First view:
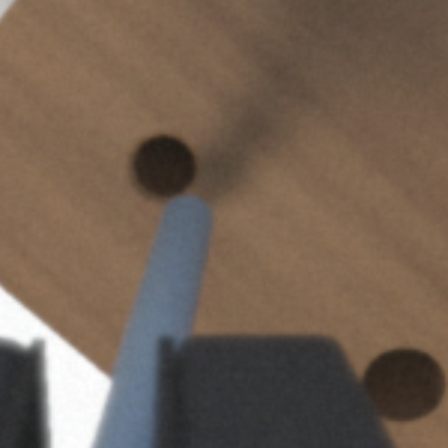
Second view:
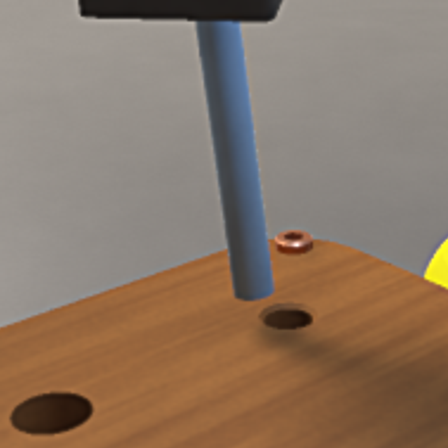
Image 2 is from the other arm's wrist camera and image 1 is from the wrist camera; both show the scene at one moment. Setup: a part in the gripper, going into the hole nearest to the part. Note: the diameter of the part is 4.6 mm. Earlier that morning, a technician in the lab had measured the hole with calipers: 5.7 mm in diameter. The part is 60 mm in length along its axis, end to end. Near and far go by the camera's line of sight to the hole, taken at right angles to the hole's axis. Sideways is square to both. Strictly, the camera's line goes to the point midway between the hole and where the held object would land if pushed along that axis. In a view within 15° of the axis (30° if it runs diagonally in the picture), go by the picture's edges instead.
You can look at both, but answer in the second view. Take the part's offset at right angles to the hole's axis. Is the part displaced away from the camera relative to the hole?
No

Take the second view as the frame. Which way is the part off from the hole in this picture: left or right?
left

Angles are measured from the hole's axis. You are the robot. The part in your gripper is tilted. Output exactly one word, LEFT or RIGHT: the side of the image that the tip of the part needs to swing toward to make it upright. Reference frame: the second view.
LEFT

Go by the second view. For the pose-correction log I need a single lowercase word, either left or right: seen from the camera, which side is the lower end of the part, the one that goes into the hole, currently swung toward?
right

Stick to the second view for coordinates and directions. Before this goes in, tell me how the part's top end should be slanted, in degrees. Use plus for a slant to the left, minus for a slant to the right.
-5°
